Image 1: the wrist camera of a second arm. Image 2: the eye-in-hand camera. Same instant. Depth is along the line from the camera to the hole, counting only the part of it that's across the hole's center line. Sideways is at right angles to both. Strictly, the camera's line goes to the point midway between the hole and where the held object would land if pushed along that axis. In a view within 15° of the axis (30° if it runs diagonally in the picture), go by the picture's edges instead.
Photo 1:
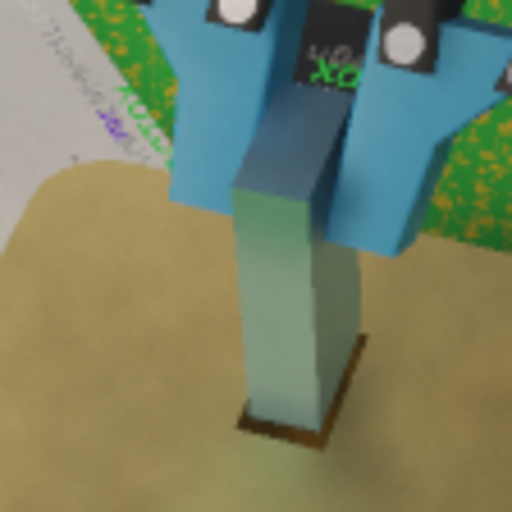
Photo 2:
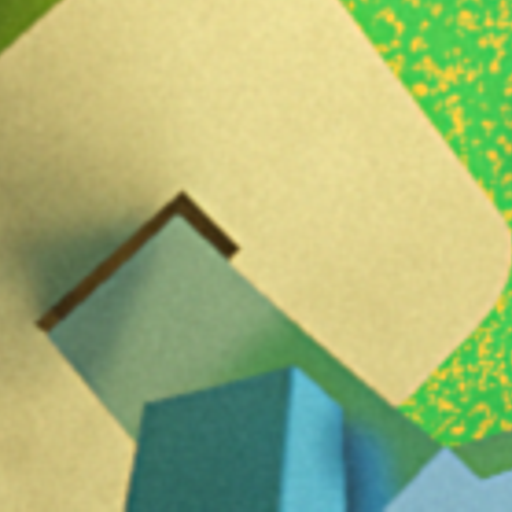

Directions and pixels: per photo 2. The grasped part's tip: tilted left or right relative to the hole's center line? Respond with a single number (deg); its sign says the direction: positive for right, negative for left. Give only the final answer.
-2

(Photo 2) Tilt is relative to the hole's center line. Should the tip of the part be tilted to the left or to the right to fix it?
The tip should be tilted to the right.

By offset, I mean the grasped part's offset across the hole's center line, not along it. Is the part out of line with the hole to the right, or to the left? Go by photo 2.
left

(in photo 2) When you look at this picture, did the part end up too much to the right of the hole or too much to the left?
left

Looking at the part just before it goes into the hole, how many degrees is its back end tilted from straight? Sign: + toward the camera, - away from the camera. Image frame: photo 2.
-4°

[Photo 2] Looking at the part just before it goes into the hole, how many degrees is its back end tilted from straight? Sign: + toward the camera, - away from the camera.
-4°
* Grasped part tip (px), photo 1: x=306, y=370
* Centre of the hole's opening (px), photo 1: x=302, y=381
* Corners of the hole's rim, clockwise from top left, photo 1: x=282, y=313, x=368, y=335, x=323, y=451, x=234, y=428
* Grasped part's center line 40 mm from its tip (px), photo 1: x=294, y=156
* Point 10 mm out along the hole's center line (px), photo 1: x=306, y=331
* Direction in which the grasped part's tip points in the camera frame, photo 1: [0.07, 0.62, 0.78]
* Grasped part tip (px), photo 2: x=135, y=297
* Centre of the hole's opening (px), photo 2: x=140, y=286
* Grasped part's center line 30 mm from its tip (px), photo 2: x=299, y=463
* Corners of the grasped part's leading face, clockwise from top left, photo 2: x=45, y=335, x=177, y=214, x=220, y=259, x=95, y=376
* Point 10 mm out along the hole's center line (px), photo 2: x=182, y=335
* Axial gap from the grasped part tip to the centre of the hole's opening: 0.0009 m
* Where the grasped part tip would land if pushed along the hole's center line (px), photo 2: x=132, y=293
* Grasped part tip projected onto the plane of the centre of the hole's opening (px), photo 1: x=306, y=375

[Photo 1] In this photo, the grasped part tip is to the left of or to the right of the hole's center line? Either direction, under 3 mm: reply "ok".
ok

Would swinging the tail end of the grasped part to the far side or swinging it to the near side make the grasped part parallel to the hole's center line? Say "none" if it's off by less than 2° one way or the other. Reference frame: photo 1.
none
